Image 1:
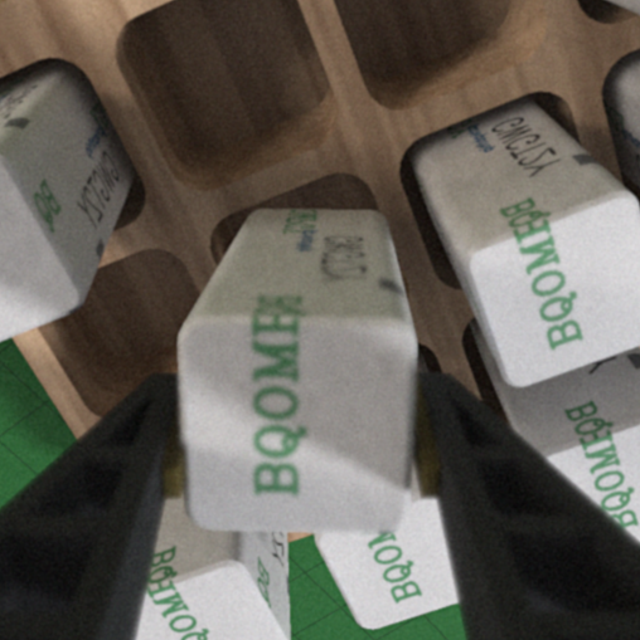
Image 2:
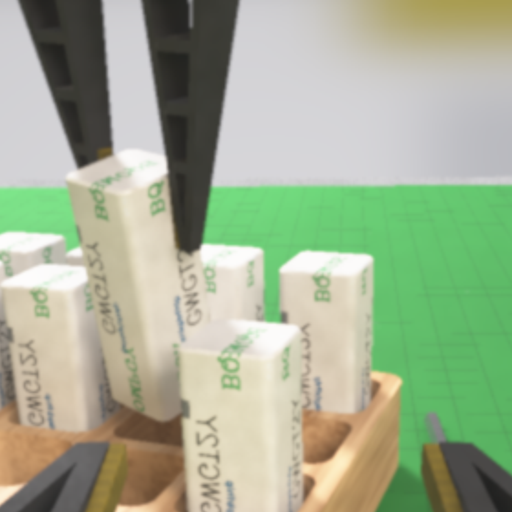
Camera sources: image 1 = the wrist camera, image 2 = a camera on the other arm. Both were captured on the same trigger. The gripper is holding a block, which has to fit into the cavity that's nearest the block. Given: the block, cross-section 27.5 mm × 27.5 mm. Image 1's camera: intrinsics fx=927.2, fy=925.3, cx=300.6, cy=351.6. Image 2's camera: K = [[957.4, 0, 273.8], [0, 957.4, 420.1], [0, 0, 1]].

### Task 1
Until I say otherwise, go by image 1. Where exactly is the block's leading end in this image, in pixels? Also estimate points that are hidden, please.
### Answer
(316, 278)
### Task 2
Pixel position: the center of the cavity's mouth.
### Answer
(311, 269)
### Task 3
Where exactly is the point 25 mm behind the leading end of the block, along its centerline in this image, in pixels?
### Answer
(311, 312)
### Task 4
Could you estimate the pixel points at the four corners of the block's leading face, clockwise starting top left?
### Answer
(249, 212), (384, 213), (380, 342), (251, 340)
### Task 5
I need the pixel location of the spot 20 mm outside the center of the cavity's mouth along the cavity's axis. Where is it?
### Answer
(315, 311)
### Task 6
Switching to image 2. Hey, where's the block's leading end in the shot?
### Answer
(166, 392)
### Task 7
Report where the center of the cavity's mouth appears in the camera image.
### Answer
(176, 422)
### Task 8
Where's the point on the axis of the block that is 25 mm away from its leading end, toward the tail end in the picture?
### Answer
(154, 327)
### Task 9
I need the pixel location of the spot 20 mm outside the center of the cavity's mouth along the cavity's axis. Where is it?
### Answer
(172, 367)
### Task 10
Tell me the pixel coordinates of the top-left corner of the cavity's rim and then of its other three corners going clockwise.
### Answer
(105, 436), (152, 397), (243, 408), (203, 449)
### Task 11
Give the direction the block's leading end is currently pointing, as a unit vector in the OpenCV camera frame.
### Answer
[0.08, 0.82, 0.57]
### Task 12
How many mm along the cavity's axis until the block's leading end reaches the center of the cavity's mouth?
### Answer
11.7 mm
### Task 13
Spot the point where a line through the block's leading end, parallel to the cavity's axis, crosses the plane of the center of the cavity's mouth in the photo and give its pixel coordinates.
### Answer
(168, 424)
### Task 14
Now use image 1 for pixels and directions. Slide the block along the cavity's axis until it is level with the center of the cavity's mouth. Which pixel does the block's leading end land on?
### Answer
(313, 255)
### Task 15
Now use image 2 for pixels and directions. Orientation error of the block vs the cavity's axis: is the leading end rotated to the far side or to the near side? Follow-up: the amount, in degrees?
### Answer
far side, 10 degrees
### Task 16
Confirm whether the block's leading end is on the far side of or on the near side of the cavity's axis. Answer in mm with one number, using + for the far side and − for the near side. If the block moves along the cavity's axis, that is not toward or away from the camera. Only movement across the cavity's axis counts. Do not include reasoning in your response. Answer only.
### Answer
-1.7
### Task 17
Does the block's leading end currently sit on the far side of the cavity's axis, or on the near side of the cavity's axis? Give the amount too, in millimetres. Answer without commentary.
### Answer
near side, 1.7 mm
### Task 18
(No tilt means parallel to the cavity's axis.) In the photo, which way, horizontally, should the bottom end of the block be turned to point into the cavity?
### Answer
Left
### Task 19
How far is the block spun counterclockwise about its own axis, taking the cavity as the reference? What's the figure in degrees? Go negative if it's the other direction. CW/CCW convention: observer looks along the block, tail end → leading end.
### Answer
-22
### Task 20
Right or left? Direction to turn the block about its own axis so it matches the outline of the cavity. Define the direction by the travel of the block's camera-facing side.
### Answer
right
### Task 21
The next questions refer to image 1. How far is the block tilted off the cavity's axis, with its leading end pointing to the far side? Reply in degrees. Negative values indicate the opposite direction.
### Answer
11
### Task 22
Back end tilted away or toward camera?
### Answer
toward
